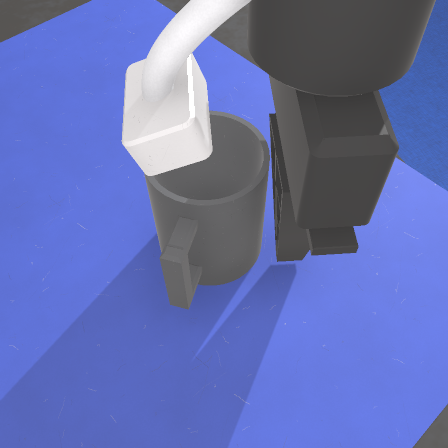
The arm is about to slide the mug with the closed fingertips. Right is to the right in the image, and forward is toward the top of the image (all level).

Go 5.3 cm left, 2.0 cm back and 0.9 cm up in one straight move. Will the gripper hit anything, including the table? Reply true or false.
true
